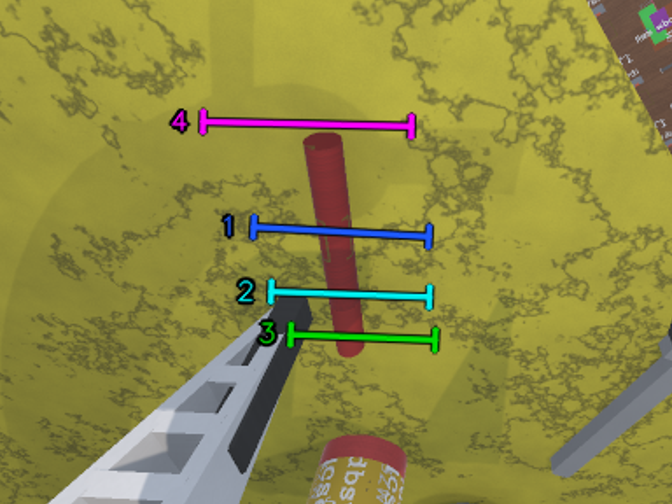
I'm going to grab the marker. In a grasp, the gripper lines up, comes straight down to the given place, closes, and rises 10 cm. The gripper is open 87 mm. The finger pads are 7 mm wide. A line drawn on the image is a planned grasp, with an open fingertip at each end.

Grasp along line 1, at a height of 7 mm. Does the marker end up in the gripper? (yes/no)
yes
